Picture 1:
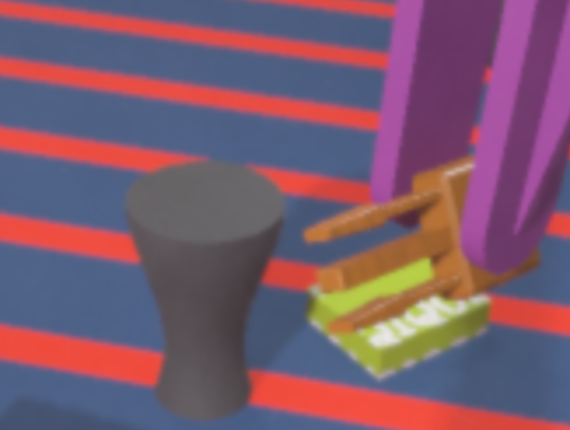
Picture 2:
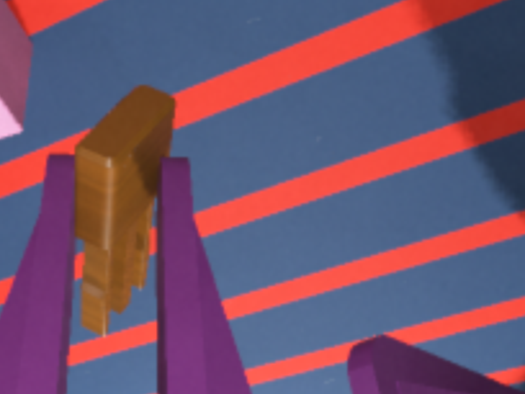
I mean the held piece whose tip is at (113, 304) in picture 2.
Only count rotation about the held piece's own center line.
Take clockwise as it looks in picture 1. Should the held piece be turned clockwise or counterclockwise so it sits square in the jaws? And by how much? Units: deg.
Clockwise, 30.1°

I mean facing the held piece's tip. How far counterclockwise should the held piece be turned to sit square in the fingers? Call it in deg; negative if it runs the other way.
-30.1
